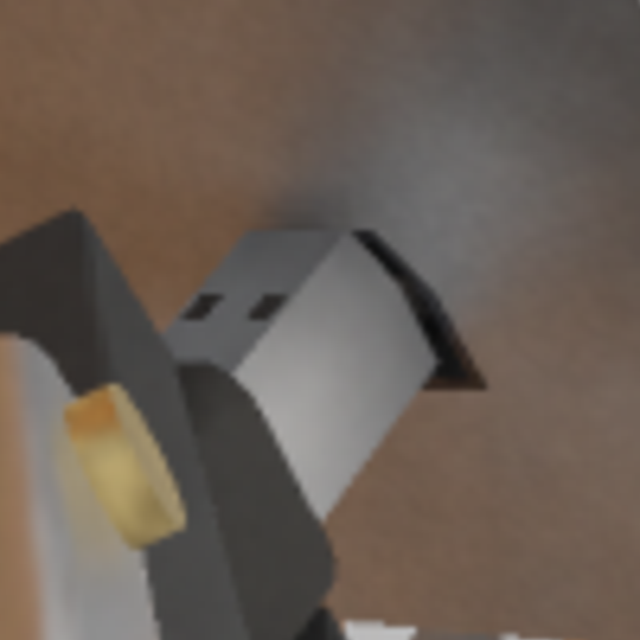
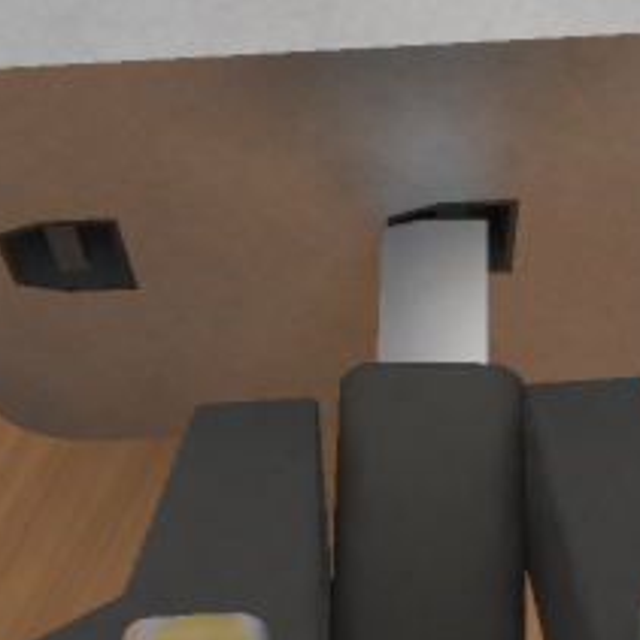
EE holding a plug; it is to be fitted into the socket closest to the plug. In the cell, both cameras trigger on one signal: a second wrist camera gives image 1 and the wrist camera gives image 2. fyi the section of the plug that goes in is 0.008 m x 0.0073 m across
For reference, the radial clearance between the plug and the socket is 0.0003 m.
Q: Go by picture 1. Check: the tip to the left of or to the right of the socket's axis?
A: left
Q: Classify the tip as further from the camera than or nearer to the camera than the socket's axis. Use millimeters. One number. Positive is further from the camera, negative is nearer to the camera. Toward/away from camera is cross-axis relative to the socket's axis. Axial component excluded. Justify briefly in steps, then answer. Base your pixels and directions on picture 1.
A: Picture 1: tip at [332, 293], socket at [354, 309]
Picture 2: tip at [433, 247], socket at [451, 239]
Let g be the gap along the axis, d the offset away from picture 1's camera, and s the offset to the right in picture 1
s ≈ -1.2 mm
In picture 1 it looks -0.1 mm out along the axis: 0.8 g + 0.6 d = -0.1
In picture 2 it looks -1.3 mm across the axis (right is positive): 0.61 d + 0.79 s = -1.3
Solving: g = 0.3 mm, d = -0.6 mm
Final answer: -0.6
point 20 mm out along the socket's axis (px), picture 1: [134, 631]
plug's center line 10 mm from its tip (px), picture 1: [220, 436]
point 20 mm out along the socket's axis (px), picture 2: [465, 496]
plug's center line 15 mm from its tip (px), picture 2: [430, 436]
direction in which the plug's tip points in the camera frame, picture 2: [0.05, -0.92, 0.40]
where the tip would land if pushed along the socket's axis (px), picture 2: [433, 243]
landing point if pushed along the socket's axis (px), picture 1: [336, 288]
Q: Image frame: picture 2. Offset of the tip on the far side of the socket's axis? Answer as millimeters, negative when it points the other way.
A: 0.3
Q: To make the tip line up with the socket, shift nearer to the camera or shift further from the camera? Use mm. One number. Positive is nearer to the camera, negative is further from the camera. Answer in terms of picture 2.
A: 0.3
